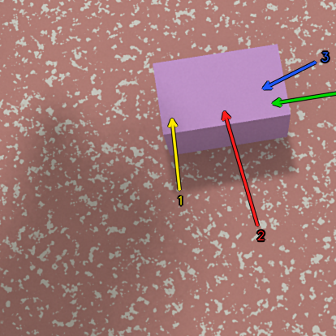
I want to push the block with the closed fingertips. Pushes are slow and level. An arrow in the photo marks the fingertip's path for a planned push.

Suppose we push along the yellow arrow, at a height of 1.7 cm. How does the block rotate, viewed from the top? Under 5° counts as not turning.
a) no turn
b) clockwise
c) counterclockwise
b
